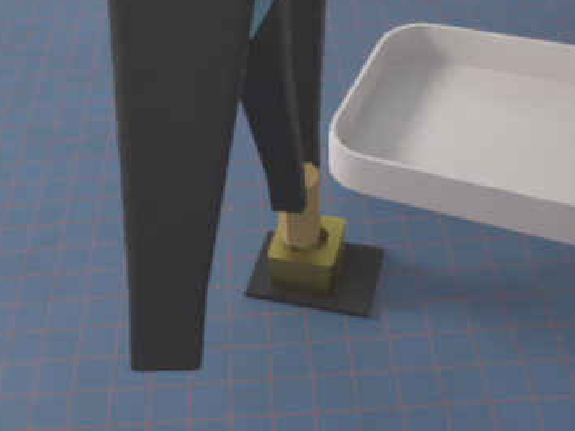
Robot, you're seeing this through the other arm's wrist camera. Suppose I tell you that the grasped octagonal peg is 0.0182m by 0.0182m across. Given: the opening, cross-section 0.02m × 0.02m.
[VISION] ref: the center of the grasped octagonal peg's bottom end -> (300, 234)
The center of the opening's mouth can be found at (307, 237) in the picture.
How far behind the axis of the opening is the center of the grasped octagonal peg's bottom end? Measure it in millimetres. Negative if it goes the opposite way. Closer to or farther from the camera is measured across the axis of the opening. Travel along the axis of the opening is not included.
0.6
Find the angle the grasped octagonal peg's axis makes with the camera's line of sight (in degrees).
43 degrees
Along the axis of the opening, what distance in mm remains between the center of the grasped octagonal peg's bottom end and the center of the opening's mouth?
1.9 mm
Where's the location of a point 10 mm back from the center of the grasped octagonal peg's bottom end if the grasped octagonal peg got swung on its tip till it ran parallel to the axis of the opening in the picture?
(299, 219)
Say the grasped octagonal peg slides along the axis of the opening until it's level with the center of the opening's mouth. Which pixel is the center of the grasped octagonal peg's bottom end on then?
(300, 236)
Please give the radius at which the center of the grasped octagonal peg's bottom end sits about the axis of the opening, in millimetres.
3.2 mm
